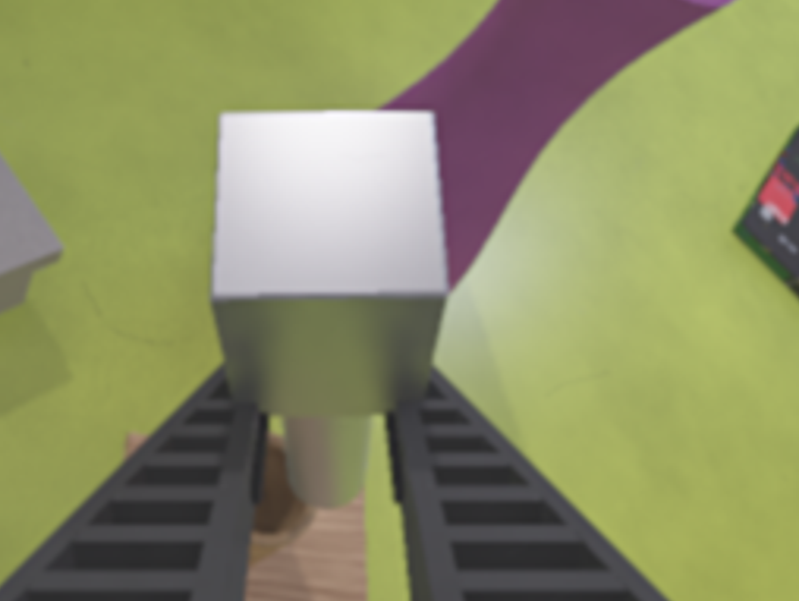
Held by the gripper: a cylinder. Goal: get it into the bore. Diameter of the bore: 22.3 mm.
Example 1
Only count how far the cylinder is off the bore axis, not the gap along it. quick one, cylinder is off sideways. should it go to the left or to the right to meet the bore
to the left
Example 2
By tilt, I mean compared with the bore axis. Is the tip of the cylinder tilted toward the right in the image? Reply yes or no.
yes
